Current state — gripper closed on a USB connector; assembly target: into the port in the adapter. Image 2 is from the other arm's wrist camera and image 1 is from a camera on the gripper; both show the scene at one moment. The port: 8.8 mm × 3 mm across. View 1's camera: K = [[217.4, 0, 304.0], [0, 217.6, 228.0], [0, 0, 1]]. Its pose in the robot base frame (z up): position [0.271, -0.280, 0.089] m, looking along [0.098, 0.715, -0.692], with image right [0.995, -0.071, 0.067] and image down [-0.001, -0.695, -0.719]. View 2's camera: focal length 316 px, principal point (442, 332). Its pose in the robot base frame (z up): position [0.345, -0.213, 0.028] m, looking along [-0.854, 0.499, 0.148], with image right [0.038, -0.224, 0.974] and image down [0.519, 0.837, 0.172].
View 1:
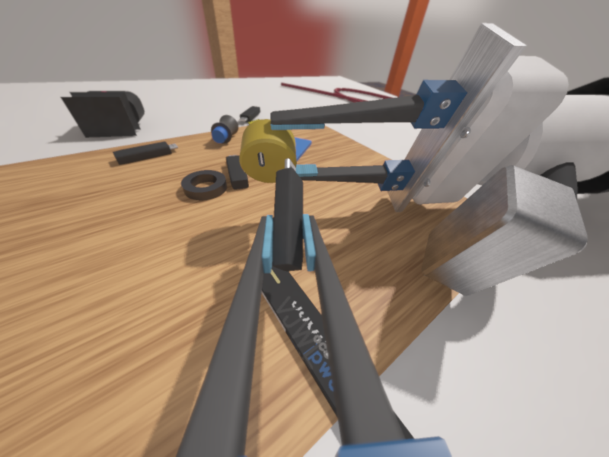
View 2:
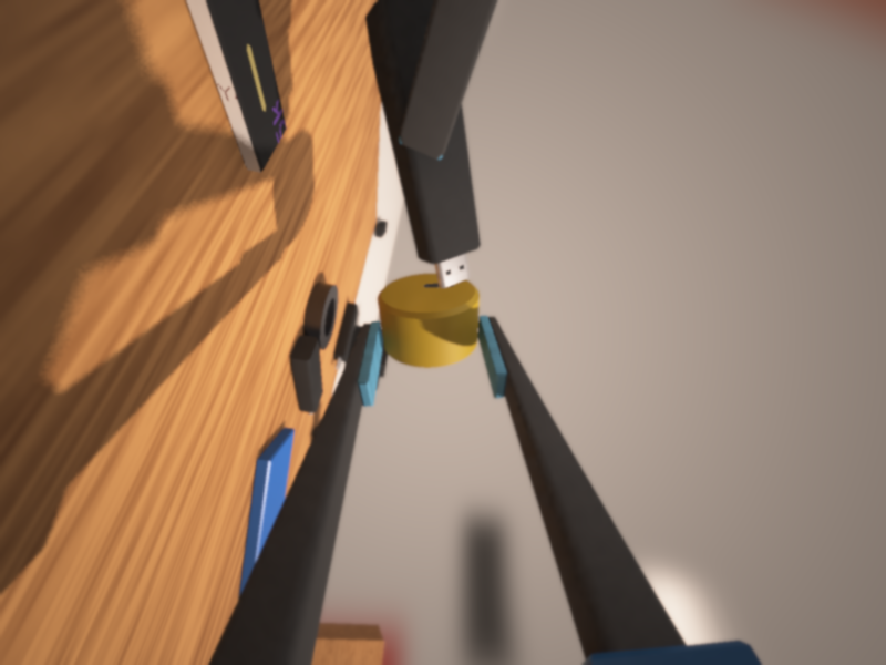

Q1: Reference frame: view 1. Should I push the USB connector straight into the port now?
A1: Not yet. Tilt the USB connector's tail end 2° to the right and 9° nearer to the camera, pivoting on its tip. Turn it 26° clockwise, as seen from its tail end. Move the USB connector 13.7 mm to the left and 4.1 mm further from the camera. Then push it straight in.

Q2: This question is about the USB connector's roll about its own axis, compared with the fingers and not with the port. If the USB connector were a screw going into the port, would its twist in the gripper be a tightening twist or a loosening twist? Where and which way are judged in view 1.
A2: It would be a loosening twist of 26 degrees.

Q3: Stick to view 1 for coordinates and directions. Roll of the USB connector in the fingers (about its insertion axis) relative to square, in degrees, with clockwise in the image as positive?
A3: -26°

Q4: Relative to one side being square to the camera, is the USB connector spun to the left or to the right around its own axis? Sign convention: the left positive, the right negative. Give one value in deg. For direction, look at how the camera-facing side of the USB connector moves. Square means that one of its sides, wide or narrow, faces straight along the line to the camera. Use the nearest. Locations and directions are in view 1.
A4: 27
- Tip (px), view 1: (290, 164)
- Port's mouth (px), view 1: (261, 159)
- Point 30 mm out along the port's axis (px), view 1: (258, 209)
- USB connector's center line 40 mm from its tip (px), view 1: (288, 247)
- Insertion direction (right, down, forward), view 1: [-0.06, -0.85, 0.52]
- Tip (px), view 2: (454, 282)
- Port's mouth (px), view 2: (439, 285)
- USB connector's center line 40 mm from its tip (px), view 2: (416, 71)
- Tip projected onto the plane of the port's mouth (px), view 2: (454, 306)
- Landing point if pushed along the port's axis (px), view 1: (290, 154)
